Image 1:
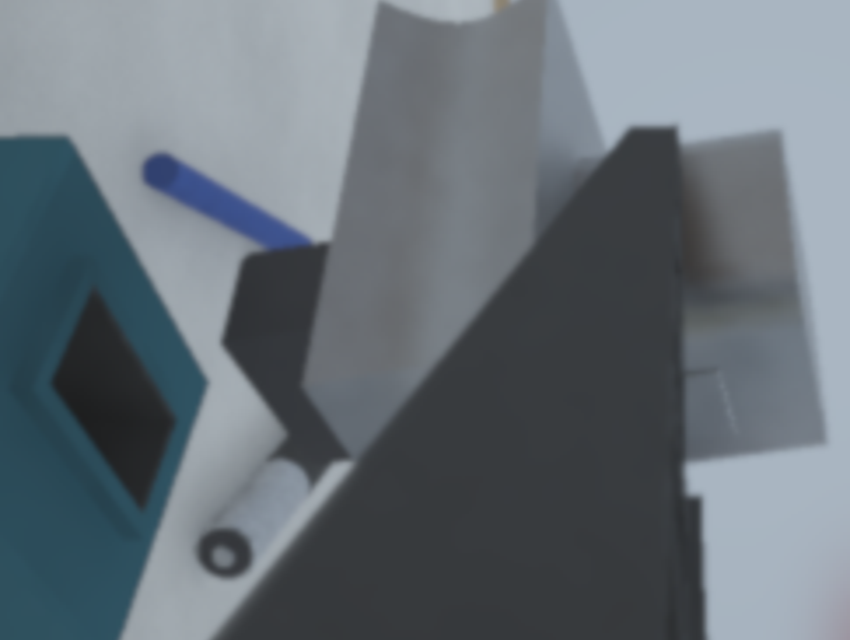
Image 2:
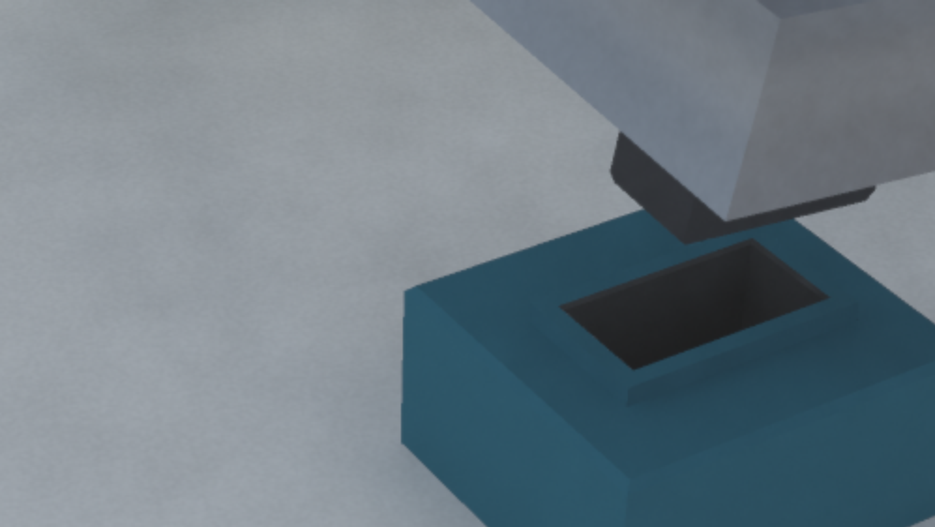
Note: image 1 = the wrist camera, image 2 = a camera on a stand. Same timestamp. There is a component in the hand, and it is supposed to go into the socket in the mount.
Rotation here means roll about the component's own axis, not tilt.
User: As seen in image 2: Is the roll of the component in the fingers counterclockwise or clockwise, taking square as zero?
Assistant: Counterclockwise
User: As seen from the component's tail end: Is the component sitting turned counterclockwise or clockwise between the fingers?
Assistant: Counterclockwise
